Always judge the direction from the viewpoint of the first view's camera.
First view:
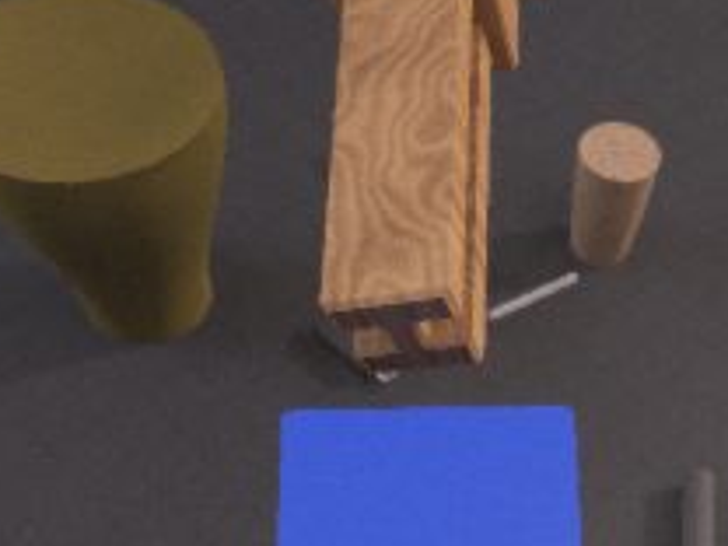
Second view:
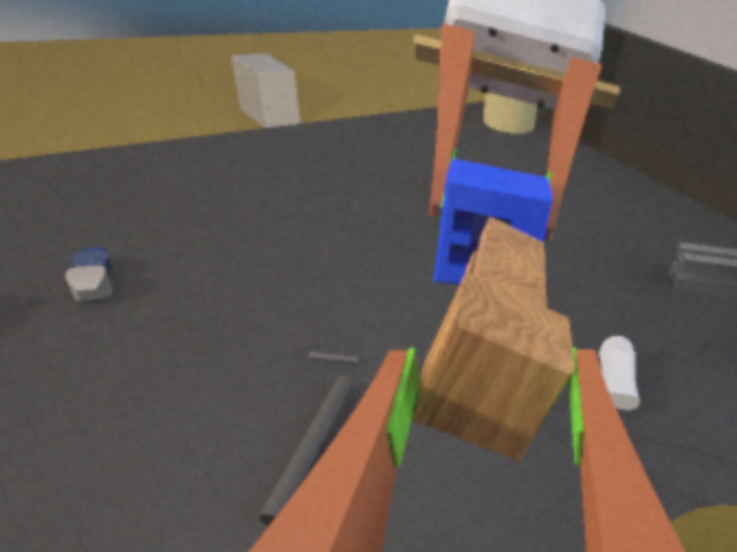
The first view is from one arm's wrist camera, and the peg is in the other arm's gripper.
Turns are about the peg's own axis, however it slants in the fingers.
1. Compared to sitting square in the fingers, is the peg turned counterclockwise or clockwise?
counterclockwise
